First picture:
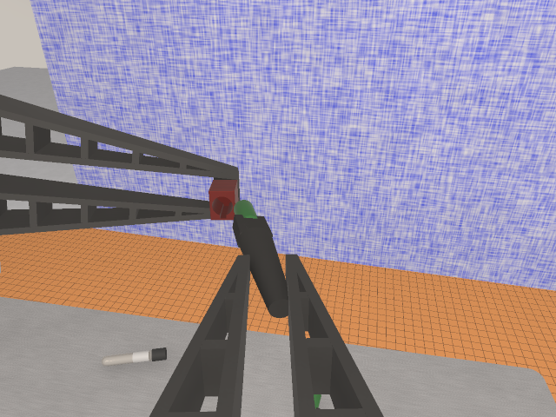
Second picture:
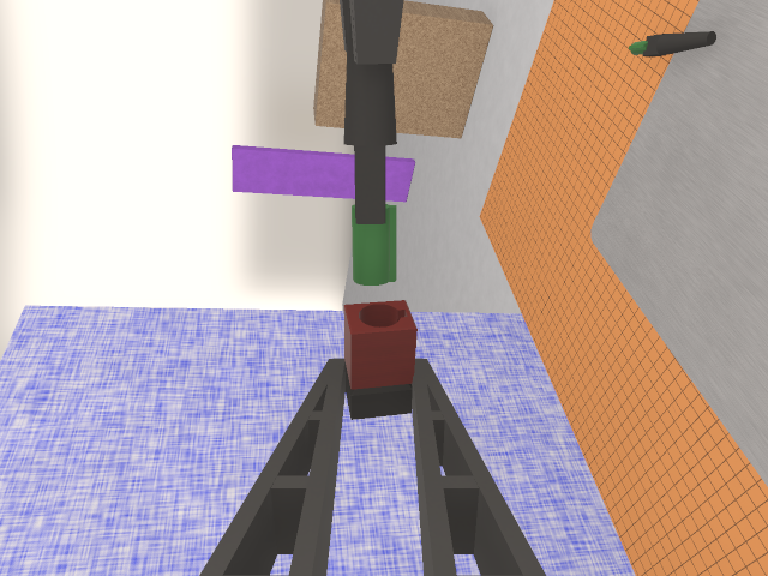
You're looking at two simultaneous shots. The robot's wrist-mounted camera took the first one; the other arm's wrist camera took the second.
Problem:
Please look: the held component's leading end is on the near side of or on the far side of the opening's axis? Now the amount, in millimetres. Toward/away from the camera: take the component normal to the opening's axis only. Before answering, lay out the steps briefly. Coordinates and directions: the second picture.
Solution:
The second picture: tip at (371, 280), opening at (379, 315)
The first picture: tip at (243, 208), opening at (222, 206)
Let g be the gap along the axis, d the offset away from the second picture's camera, and s the offset to the right in the second picture
s ≈ -2.2 mm
In the second picture it looks 8.7 mm out along the axis: 0.83 g + 0.55 d + 0.01 s = 8.7
In the first picture it looks 9.8 mm across the axis (right is positive): 0.99 d + 0.14 s = 9.8
Solving: g = 3.7 mm, d = 10.2 mm
Answer: 10.2 mm to the far side

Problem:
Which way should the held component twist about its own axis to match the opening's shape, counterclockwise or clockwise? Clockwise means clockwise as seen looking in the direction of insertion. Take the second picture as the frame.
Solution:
Counterclockwise

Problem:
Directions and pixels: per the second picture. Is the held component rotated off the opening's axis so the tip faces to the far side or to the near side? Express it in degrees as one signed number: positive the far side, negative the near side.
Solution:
-12

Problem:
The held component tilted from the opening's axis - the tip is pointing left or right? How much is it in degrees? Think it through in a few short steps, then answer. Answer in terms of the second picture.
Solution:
Tip at (371, 280)
30 mm back along its center line: (370, 158)
If it were straight, that would be at (373, 164)
The difference has a component of 3.8 px left
At about 4.35 px/mm, that's 3.8 / 4.35 = 0.9 mm
Its back end leans asin(0.9 / 30) = 2° that way, so its tip points right
Answer: 2° right
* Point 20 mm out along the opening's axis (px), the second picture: (381, 239)
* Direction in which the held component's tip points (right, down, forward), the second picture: [0.00, 0.95, 0.31]
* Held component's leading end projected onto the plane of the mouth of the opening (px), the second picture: (371, 292)
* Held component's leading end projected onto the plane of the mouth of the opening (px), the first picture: (243, 205)

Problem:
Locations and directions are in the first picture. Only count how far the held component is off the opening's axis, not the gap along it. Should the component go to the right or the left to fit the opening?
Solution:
It should go to the left.
